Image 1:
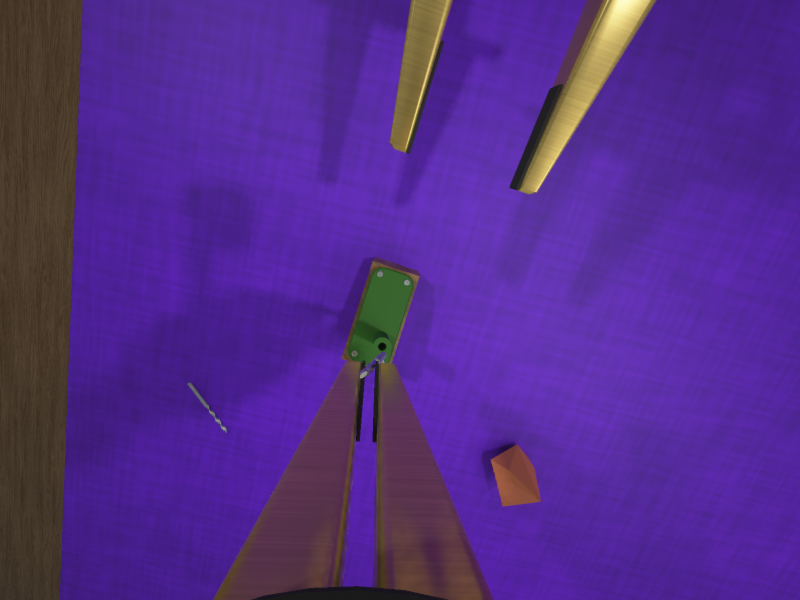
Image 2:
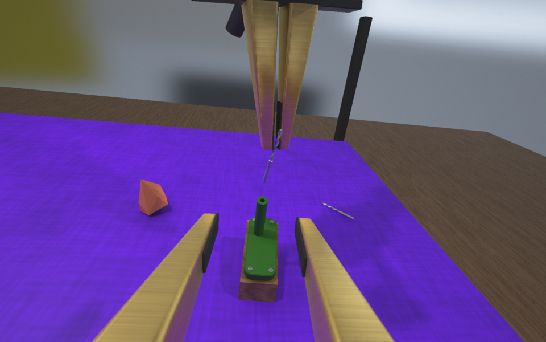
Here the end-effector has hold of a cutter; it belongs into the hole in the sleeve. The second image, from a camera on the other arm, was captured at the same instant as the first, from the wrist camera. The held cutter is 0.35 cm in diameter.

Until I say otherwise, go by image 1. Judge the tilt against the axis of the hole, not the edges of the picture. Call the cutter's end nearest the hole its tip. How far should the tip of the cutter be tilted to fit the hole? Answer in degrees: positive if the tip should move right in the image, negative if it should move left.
-8.8°
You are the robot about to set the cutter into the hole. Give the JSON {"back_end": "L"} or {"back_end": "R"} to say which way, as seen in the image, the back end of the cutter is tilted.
{"back_end": "L"}
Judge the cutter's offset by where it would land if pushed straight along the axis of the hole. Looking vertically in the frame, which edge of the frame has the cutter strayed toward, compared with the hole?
The bottom edge
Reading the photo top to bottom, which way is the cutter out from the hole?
Toward the bottom
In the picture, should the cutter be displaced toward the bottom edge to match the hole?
No
